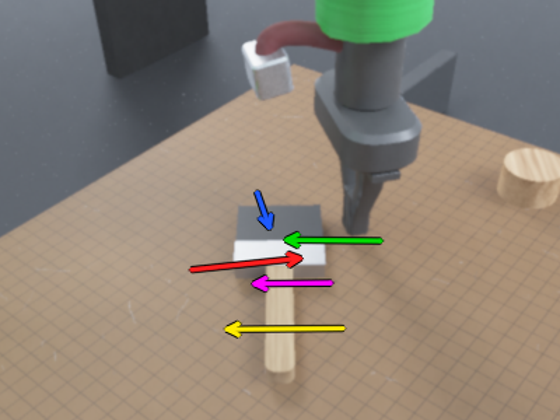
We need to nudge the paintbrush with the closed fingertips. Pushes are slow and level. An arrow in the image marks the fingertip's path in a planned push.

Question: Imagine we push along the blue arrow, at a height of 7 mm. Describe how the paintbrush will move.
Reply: It slides along with almost no turn.

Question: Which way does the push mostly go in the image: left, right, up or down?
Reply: down
